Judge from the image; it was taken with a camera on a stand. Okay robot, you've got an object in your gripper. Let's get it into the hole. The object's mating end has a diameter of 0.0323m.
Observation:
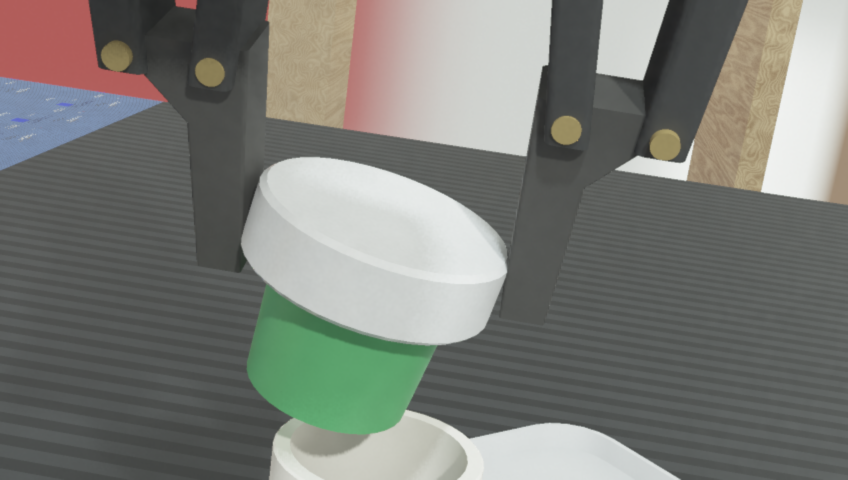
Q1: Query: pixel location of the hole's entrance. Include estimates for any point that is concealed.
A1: (379, 449)
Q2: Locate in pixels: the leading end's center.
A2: (326, 385)
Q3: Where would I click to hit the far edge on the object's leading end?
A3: (334, 348)
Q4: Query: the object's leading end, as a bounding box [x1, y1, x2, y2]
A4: [247, 340, 404, 434]
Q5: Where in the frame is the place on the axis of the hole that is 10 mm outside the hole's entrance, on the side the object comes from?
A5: (385, 399)
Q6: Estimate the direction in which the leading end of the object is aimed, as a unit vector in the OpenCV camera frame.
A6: [-0.33, 0.88, 0.35]
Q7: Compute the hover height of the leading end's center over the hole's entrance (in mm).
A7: 10.9 mm
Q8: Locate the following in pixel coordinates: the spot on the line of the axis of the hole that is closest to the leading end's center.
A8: (386, 395)
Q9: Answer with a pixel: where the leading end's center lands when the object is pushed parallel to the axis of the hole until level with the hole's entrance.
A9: (320, 439)
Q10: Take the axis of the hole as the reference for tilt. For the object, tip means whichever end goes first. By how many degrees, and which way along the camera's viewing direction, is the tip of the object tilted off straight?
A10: 5° away from the camera
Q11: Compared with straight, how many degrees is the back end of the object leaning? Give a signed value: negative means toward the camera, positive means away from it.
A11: -5°
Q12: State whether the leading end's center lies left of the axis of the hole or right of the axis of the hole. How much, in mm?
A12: Left, 11.0 mm
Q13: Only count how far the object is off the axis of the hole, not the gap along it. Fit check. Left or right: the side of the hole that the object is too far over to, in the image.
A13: Left
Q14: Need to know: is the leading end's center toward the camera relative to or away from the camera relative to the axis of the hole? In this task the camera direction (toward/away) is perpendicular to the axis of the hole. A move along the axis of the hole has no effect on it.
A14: Away
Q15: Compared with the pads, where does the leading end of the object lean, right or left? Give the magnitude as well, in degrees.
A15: Left, 12°
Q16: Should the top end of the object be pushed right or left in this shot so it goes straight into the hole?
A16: Left.
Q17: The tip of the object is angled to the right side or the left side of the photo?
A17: It is angled to the left side.
